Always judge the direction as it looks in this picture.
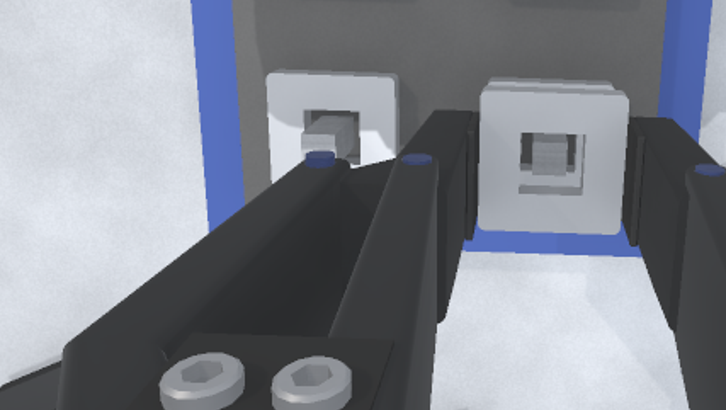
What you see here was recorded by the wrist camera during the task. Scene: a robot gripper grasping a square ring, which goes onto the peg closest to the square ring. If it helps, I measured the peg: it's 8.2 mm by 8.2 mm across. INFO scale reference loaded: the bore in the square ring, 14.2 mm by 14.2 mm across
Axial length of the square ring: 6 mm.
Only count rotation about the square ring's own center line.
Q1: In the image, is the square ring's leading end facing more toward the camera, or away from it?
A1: Away
